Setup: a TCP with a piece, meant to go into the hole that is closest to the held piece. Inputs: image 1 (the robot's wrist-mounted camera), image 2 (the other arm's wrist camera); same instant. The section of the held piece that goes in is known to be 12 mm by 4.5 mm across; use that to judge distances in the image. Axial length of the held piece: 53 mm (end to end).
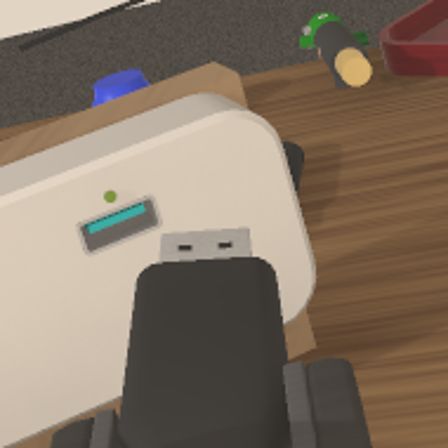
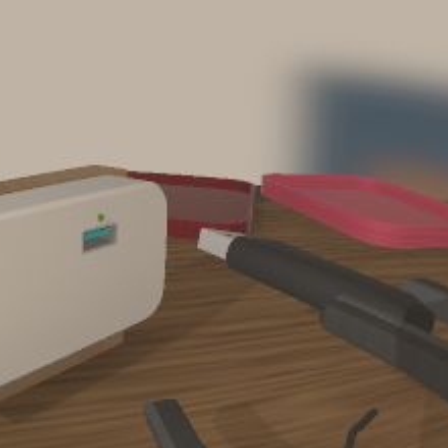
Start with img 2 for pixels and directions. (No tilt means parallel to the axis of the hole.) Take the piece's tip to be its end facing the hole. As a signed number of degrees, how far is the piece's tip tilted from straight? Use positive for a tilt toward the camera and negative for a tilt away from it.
-18.6°
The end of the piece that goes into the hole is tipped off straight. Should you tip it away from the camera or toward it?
toward
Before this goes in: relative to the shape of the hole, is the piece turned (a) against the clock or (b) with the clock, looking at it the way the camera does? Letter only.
b
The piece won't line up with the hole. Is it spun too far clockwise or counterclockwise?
It's spun 11.8° too far clockwise.
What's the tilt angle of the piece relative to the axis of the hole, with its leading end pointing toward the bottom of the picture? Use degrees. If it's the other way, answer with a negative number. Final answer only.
-5.6
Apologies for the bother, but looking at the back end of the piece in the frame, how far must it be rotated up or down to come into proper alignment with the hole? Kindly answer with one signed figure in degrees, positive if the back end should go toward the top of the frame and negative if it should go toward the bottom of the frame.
+5.6°
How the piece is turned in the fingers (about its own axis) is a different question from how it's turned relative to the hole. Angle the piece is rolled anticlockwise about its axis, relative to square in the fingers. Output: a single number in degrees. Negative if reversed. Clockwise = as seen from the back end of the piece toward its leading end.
-11.8
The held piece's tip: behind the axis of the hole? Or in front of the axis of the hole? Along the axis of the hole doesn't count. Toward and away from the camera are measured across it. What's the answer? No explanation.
Behind
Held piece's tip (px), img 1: (206, 244)
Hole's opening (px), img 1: (119, 225)
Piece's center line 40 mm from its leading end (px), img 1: (207, 400)
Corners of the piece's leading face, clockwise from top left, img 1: (160, 232), (249, 226), (251, 257), (163, 263)
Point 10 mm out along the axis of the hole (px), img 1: (136, 244)
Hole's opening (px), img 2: (99, 237)
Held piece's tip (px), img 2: (218, 240)
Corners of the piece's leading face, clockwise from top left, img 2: (200, 227), (239, 233), (235, 252), (196, 247)
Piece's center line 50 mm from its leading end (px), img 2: (405, 319)
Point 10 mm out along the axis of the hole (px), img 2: (131, 245)
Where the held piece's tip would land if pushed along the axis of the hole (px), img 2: (115, 216)
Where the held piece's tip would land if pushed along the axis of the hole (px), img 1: (144, 187)
